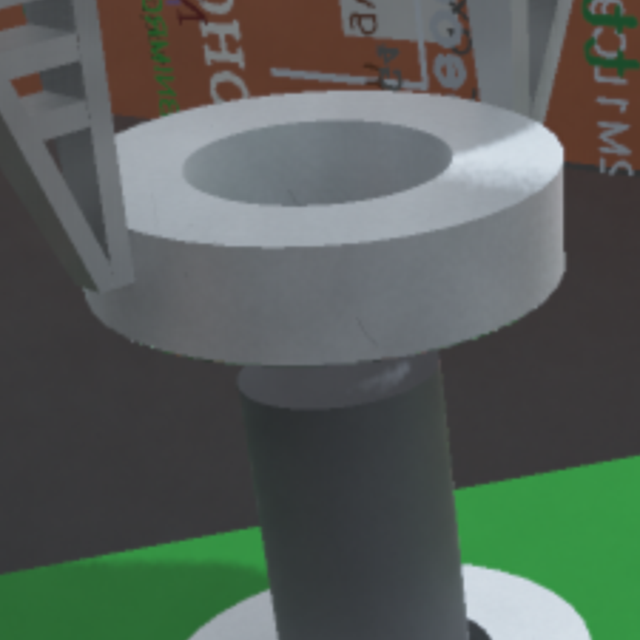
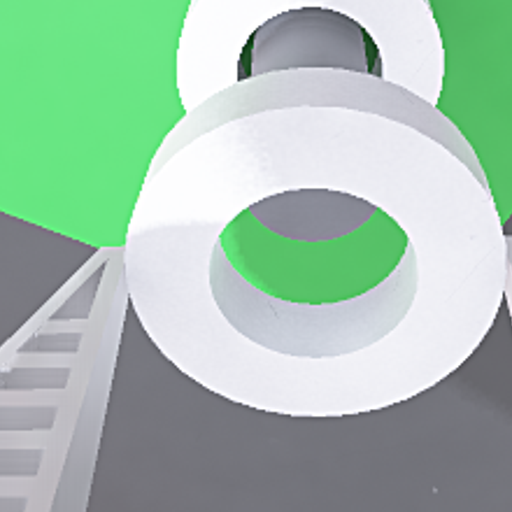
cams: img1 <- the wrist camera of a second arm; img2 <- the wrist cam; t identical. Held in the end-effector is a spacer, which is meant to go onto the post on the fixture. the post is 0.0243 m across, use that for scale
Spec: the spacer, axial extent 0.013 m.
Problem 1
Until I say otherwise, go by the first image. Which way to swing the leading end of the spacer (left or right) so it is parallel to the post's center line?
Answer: right

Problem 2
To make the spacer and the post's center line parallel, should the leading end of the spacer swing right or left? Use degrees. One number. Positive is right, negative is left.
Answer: +3

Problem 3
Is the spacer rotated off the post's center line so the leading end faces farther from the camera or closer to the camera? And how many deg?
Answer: 2° farther

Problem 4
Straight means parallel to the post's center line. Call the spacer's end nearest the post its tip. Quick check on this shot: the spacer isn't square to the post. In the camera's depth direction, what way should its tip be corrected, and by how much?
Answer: Toward the camera, 2°

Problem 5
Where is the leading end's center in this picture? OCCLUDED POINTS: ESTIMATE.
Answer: (325, 272)

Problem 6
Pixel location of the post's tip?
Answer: (338, 368)

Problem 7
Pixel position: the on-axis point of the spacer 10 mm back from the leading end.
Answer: (319, 188)

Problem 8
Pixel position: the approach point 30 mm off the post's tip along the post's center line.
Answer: (305, 118)

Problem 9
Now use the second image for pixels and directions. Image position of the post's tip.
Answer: (312, 185)

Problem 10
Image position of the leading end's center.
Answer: (313, 228)

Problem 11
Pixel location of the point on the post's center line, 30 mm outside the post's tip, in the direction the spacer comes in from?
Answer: (316, 304)

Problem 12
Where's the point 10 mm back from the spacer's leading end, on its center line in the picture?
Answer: (313, 265)

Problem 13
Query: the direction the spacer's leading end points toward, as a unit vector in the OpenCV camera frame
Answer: [0.06, -0.51, 0.86]

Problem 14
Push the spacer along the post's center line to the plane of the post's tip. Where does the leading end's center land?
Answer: (312, 185)

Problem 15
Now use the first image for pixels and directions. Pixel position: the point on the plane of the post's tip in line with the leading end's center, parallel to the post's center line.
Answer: (338, 368)
